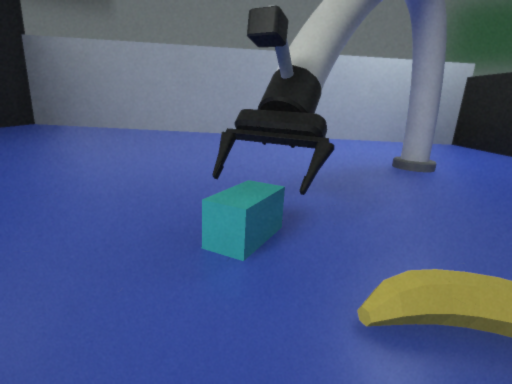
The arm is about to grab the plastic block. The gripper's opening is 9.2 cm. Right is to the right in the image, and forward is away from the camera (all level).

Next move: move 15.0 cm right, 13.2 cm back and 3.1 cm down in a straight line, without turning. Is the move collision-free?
No.
